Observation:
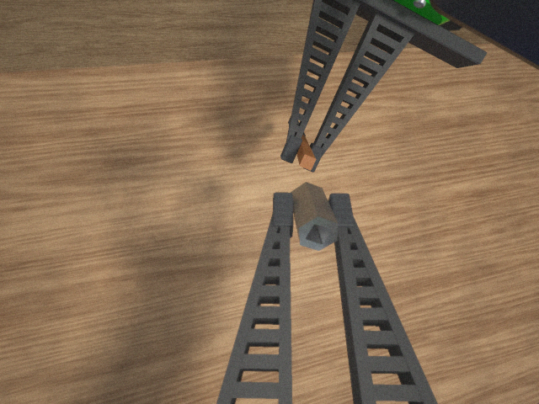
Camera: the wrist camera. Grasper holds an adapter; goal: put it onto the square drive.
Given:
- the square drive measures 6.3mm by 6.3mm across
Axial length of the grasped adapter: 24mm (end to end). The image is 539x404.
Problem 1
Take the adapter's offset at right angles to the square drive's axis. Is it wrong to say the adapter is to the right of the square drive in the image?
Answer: Yes
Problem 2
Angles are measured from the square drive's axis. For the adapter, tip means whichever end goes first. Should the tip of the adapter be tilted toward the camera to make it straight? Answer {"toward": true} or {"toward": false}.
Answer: {"toward": false}
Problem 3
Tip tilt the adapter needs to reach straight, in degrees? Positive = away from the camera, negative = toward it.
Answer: +8.1°
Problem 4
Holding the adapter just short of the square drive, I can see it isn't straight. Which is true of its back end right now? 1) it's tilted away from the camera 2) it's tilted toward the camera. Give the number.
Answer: 1
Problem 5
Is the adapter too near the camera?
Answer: No
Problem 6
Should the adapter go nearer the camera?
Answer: Yes
